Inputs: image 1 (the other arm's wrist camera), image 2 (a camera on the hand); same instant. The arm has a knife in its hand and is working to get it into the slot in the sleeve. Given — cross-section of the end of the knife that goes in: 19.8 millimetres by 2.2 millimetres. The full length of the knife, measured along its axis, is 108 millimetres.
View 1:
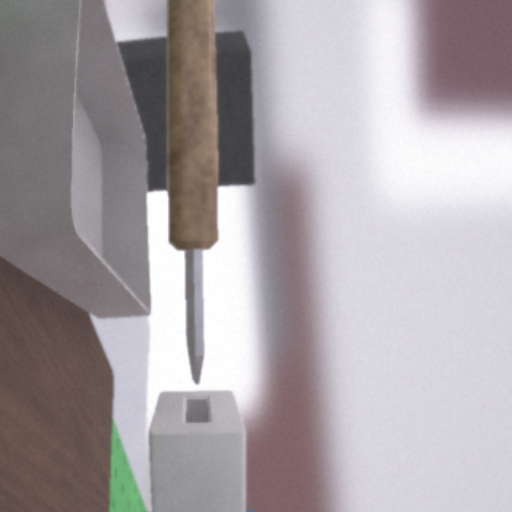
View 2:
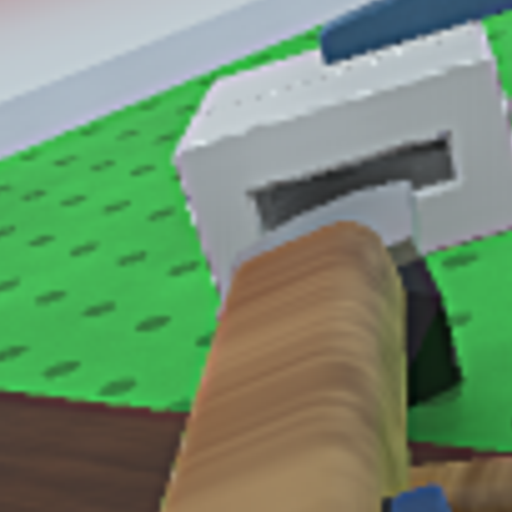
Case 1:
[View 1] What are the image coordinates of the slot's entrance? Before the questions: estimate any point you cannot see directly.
[196, 407]

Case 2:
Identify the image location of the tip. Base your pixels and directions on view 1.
[195, 382]

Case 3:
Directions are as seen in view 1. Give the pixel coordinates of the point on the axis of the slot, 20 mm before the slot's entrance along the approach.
[194, 322]

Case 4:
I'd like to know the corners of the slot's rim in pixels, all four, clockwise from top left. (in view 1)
[186, 396], [206, 396], [208, 421], [185, 421]

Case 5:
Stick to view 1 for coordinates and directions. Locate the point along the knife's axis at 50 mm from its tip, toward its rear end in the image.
[191, 168]

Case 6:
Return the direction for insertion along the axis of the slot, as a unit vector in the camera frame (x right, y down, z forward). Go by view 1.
[0.02, 1.00, 0.02]

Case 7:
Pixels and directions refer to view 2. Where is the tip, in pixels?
[328, 208]

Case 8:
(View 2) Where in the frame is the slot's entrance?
[354, 187]

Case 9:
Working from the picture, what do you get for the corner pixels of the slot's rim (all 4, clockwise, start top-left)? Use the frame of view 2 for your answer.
[251, 195], [445, 138], [457, 180], [265, 236]

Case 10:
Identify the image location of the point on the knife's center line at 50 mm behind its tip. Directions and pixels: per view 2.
[307, 355]

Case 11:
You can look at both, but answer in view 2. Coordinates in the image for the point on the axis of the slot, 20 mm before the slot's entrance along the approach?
[350, 233]

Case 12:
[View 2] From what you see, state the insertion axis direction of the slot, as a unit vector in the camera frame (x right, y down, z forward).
[0.03, -0.39, 0.92]

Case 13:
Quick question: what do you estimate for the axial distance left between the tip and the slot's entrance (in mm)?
5.6 mm

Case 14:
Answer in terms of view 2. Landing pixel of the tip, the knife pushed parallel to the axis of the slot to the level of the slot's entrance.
[329, 196]

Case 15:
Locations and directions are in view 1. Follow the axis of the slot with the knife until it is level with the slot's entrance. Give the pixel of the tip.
[195, 404]

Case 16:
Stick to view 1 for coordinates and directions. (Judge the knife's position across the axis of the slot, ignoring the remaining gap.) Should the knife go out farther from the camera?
No

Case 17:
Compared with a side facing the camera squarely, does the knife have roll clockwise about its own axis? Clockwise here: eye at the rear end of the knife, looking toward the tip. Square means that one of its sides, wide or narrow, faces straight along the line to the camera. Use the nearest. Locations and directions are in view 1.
No

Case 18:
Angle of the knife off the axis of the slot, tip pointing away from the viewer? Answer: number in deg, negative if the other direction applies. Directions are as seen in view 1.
0

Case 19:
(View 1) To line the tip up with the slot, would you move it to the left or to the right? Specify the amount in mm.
Right, 0.2 mm

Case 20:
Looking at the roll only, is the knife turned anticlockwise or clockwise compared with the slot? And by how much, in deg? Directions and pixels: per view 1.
Anticlockwise, 7°

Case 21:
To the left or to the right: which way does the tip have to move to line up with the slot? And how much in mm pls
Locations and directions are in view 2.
Right, 2.7 mm

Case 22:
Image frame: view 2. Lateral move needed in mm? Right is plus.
2.7 mm
